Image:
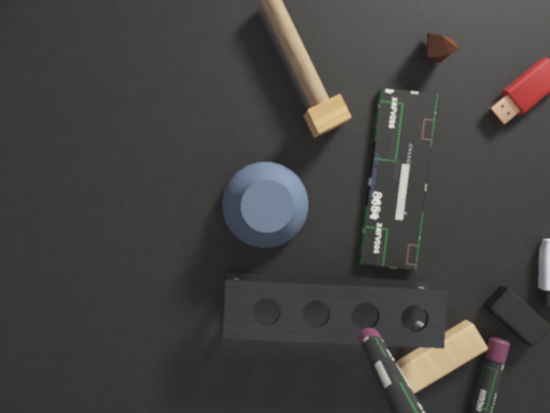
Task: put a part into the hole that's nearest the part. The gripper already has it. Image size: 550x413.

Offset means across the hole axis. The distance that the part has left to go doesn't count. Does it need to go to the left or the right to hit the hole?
right

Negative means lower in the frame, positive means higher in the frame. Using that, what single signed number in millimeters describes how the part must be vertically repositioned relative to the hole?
+4.5 mm

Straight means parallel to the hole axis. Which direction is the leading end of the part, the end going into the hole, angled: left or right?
right

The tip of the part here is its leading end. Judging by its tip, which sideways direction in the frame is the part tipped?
Right
